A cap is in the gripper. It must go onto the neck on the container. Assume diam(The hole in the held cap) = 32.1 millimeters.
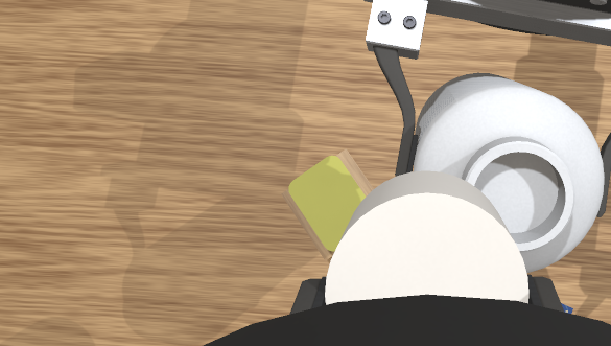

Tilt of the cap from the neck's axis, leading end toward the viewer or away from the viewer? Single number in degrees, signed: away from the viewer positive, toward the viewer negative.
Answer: 2.8
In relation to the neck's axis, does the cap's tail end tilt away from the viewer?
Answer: no
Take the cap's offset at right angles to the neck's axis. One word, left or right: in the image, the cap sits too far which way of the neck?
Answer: left
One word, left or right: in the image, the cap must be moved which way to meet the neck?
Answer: right
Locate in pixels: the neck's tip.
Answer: [519, 197]
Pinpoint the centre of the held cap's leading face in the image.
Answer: [425, 252]
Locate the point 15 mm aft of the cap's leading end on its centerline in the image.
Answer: [426, 274]
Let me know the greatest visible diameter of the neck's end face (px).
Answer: 109 px
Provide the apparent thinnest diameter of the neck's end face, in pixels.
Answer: 106 px
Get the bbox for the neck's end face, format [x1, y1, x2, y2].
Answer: [464, 143, 573, 251]
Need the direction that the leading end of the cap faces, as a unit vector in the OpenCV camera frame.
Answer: [-0.01, -0.04, 1.00]
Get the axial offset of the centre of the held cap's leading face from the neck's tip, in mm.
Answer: 28 mm
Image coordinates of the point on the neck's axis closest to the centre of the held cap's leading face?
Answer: [539, 228]
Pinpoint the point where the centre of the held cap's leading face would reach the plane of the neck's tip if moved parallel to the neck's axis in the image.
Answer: [424, 217]
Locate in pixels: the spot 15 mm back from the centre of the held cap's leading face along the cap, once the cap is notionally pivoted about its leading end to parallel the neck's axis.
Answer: [426, 278]
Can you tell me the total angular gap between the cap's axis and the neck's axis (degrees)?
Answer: 2.9°
